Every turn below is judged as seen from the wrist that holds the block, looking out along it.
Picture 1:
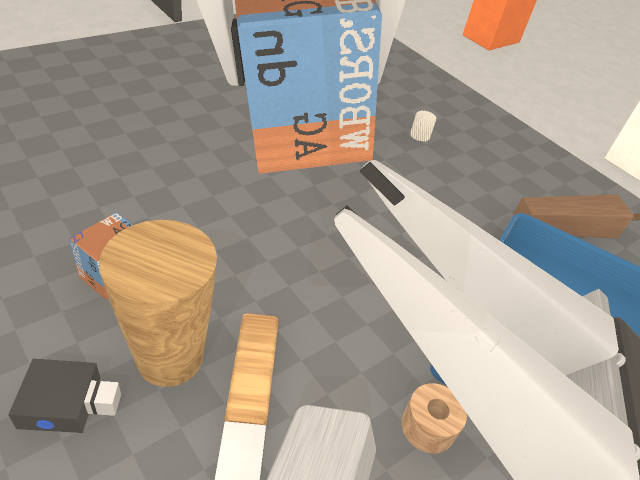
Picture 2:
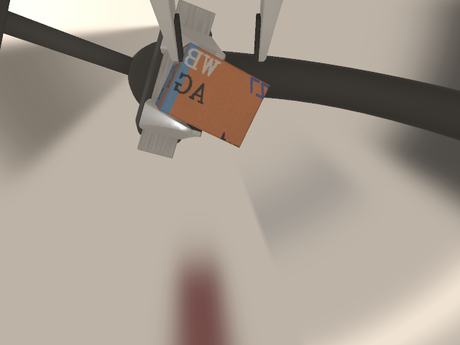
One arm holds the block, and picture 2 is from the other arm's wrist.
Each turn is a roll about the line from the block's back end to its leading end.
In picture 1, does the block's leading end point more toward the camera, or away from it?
away
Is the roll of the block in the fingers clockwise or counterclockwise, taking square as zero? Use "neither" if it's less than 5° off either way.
counterclockwise
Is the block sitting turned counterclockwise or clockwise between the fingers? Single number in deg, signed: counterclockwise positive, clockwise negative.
9
